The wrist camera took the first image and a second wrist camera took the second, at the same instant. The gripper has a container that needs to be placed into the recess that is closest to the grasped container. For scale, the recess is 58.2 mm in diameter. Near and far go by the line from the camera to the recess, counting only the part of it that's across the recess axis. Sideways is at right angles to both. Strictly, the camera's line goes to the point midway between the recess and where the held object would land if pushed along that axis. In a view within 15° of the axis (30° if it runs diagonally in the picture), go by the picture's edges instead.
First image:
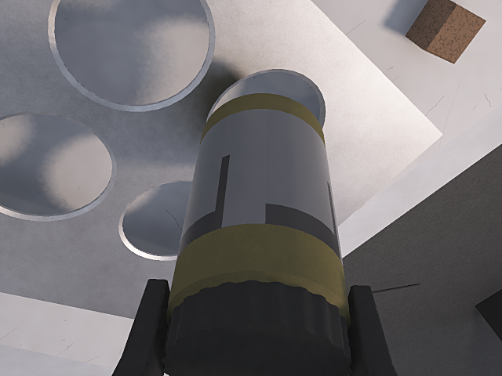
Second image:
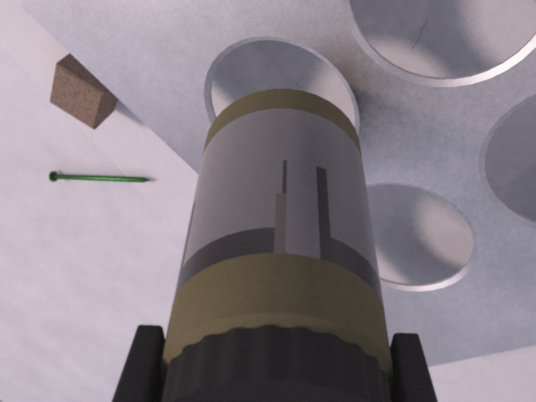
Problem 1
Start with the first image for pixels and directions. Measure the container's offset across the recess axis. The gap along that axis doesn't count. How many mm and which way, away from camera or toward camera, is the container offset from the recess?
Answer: 7 mm toward the camera.
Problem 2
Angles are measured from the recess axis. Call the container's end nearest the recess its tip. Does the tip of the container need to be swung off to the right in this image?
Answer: No.
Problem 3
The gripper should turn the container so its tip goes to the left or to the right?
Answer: So the tip goes to the left.
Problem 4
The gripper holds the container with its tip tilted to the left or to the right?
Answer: The tip is tilted to the right.
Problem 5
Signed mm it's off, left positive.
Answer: 5 mm
